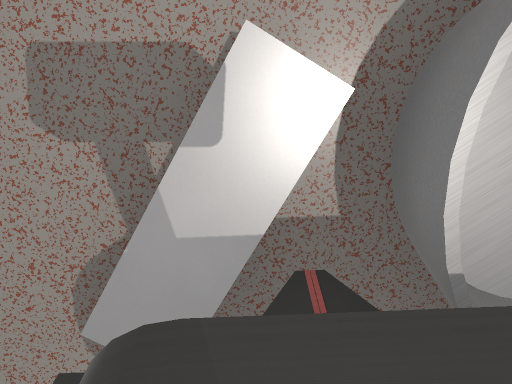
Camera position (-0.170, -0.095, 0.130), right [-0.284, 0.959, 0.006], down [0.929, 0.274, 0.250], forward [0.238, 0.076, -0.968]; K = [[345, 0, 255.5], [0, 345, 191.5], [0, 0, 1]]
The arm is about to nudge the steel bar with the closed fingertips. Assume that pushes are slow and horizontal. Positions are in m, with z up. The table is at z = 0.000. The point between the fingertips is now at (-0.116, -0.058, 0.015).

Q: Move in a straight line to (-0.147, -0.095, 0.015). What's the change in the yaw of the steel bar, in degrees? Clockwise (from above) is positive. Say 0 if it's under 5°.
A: -24

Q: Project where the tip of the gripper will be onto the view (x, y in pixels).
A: (233, 169)

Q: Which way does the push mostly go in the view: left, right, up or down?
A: up
